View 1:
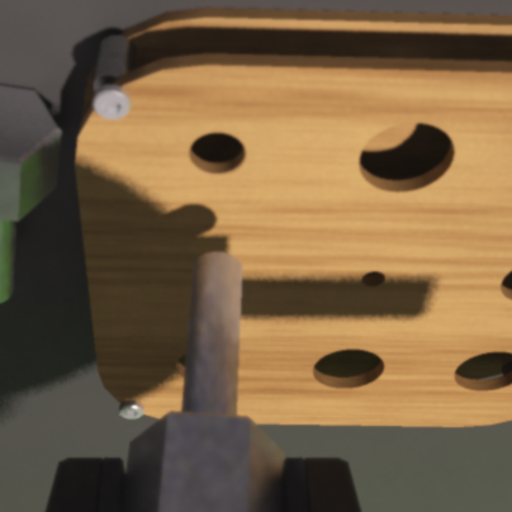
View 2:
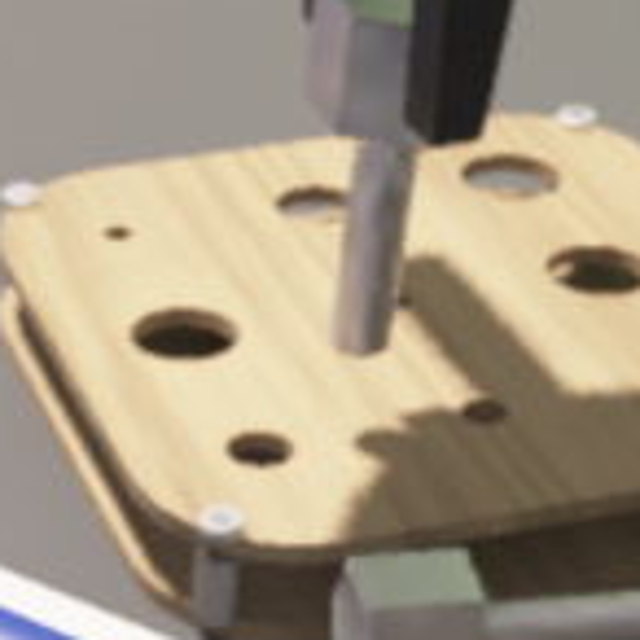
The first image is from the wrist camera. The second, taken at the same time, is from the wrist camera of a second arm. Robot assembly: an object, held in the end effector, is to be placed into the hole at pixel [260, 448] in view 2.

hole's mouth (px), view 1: x=217, y=154
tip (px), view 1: x=218, y=263
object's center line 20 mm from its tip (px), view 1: x=209, y=399
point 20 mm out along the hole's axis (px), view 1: x=218, y=272
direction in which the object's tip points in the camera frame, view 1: [0.06, -0.75, 0.66]
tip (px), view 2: x=358, y=346
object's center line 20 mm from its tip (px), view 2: x=384, y=165
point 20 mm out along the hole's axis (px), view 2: x=269, y=271
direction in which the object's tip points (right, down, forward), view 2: [-0.04, 0.72, 0.69]
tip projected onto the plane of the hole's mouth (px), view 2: x=352, y=430
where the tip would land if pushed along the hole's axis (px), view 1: x=217, y=209
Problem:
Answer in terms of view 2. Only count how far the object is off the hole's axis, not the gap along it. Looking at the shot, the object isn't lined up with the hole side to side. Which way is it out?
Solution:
Right
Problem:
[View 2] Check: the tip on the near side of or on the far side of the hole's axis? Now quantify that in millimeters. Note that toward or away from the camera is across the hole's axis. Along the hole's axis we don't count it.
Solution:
4 mm to the far side
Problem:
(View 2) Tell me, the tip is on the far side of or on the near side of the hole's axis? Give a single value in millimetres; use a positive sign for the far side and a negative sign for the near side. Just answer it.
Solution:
4
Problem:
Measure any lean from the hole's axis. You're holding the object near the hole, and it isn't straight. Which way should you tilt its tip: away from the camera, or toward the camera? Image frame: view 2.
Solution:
toward
